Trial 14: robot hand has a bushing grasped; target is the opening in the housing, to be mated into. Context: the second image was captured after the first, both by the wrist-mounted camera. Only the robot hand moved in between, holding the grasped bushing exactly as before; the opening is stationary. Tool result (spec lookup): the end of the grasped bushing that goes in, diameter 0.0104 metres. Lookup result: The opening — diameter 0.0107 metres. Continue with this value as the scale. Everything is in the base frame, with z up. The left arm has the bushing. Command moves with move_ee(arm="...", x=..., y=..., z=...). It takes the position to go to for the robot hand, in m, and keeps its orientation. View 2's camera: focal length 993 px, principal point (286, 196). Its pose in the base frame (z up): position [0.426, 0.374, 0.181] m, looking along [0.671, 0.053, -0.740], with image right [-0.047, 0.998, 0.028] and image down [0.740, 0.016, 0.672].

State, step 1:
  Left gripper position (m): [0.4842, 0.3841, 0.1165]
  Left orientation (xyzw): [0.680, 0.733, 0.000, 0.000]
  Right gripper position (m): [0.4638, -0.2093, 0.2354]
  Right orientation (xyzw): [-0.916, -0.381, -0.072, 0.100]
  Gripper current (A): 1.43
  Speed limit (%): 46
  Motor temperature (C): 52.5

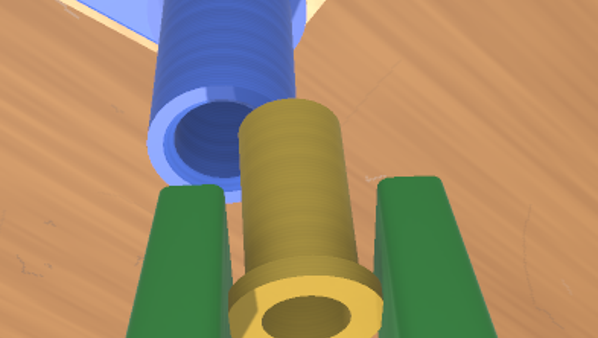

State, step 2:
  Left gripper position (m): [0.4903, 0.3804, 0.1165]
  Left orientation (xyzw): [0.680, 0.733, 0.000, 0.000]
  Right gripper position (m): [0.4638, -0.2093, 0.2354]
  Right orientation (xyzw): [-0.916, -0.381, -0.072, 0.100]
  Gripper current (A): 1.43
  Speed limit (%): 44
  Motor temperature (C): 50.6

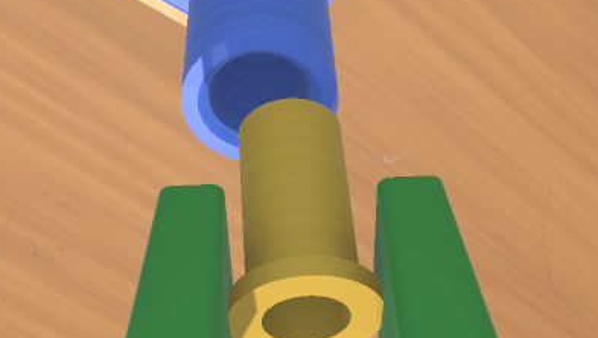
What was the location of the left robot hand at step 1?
[0.4842, 0.3841, 0.1165]

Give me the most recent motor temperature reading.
50.6 C

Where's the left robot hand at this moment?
[0.4903, 0.3804, 0.1165]

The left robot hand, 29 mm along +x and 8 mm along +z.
move_ee(arm="left", x=0.5193, y=0.3804, z=0.1245)
